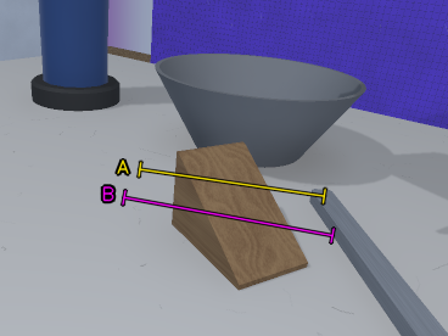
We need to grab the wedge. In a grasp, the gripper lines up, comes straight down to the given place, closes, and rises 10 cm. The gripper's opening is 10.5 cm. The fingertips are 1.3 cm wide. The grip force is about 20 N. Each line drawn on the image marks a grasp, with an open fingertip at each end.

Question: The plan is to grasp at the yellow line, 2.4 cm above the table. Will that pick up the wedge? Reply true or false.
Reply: false
